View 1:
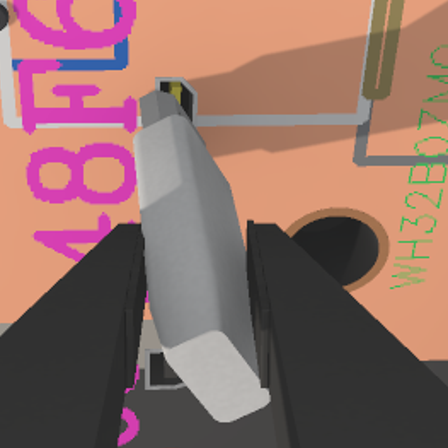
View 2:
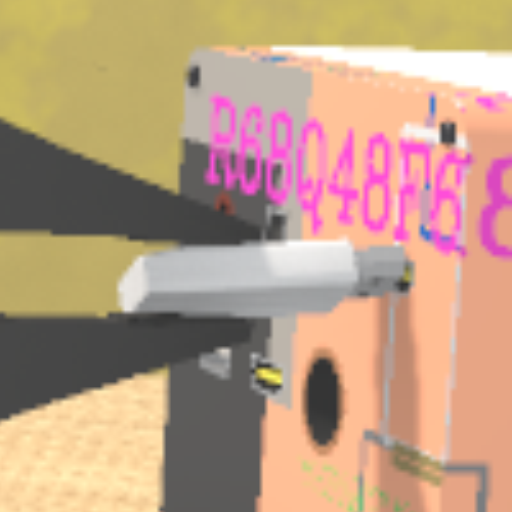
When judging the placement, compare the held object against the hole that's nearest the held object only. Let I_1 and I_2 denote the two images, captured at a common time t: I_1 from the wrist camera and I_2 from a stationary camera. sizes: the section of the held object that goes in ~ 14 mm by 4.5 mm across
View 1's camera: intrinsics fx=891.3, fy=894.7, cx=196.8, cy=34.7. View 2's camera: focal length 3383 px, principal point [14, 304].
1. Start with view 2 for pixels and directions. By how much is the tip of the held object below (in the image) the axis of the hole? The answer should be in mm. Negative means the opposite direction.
0.0
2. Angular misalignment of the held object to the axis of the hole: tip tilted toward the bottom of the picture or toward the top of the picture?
up
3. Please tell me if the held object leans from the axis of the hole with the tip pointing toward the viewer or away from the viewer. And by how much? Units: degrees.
1 deg toward
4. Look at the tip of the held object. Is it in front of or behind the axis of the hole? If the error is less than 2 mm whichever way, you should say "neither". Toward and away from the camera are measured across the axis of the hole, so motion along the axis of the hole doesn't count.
neither
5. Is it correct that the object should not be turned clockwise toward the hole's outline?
No
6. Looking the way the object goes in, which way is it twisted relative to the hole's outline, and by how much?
Counterclockwise, 29°
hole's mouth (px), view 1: [175, 123]
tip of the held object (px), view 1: [175, 124]
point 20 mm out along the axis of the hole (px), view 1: [181, 213]
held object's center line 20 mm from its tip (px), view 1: [191, 216]
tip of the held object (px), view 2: [391, 273]
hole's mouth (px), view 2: [394, 274]
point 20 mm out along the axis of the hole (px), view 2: [281, 272]
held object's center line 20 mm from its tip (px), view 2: [277, 279]
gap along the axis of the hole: 0.4 mm
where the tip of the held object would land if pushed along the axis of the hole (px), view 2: [394, 273]
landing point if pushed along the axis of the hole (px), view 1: [175, 123]
